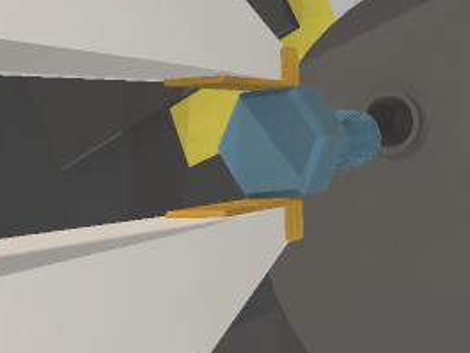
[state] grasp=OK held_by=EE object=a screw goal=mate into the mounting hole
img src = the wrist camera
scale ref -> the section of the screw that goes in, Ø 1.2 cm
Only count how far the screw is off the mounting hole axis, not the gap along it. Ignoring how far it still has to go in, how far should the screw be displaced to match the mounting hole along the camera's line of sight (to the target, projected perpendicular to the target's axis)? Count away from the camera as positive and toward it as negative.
+2.6 mm
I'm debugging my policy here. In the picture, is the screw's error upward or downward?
Downward
